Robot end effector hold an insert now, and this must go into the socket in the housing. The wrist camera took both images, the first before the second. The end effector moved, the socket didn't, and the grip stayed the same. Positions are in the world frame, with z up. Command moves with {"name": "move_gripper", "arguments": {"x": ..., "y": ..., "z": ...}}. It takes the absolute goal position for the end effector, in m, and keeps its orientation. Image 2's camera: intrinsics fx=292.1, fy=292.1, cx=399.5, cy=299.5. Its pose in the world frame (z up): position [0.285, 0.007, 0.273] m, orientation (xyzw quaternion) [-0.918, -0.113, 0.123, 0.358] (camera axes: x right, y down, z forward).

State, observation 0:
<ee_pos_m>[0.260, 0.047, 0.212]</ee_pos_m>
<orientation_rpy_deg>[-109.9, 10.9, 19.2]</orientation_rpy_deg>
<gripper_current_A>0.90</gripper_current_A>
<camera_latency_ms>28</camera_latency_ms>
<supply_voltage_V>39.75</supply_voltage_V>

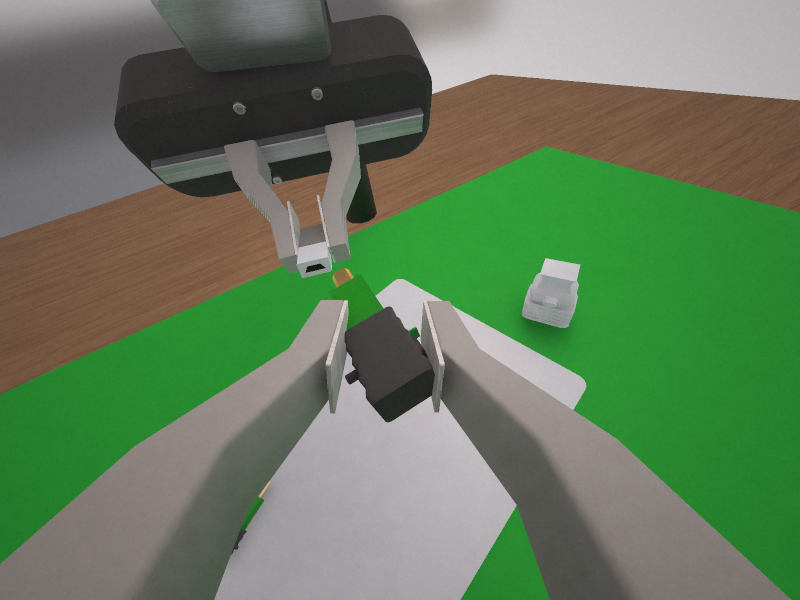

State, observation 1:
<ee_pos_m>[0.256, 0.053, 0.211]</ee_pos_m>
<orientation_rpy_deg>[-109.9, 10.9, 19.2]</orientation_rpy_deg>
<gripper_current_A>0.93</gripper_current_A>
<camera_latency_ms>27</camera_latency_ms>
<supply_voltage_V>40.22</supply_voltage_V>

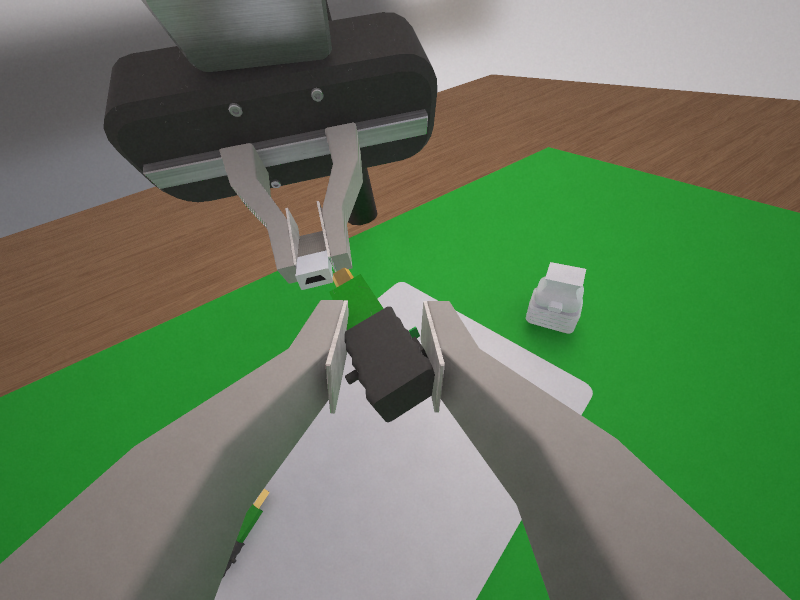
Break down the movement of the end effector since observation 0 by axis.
[-0.004, 0.006, -0.001]
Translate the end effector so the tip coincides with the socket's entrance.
{"name": "move_gripper", "arguments": {"x": 0.247, "y": 0.050, "z": 0.210}}
